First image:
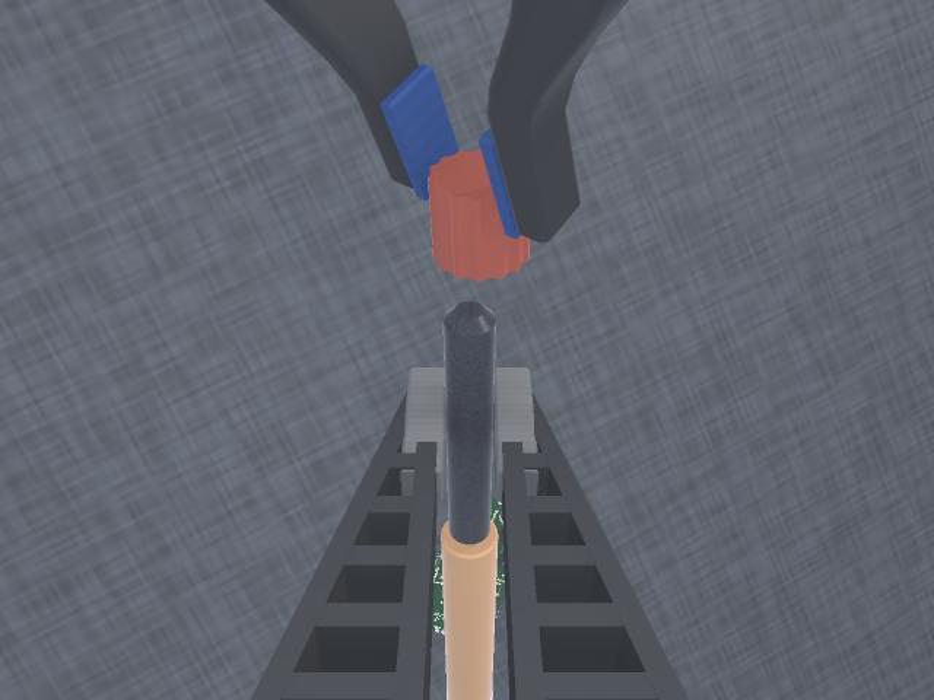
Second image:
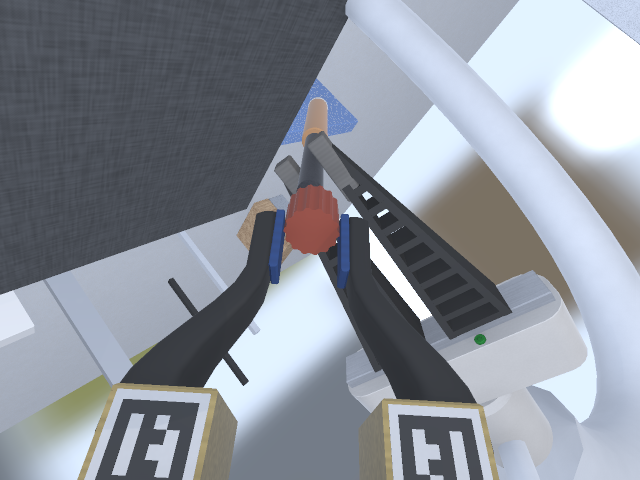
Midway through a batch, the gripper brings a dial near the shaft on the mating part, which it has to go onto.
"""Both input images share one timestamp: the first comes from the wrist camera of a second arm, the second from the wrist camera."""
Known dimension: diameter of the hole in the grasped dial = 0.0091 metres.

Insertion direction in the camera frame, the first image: [0.00, 0.77, 0.64]
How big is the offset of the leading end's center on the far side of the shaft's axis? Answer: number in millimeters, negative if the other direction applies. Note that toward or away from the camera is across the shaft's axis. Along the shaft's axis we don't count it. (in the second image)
-1.1
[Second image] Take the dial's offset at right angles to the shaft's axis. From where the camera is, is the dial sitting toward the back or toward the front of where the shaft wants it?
front
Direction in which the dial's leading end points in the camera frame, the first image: [0.03, 0.75, 0.66]
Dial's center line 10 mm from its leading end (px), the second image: [312, 225]
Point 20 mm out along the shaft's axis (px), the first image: [469, 201]
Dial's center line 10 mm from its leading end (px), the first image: [480, 195]
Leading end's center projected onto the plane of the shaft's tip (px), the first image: [480, 310]
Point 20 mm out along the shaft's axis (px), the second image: [306, 225]
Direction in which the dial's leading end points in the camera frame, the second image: [0.02, -0.56, 0.83]
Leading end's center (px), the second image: [313, 207]
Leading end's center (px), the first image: [481, 252]
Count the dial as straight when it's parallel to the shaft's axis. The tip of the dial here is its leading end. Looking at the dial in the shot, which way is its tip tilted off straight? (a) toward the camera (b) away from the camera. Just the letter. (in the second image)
a
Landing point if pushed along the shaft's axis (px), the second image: [314, 192]
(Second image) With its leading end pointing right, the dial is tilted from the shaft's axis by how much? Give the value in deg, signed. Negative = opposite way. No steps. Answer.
0.1
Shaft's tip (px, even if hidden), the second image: [309, 194]
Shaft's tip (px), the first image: [469, 309]
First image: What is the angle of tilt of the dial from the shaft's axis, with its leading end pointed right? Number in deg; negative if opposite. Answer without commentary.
1.5
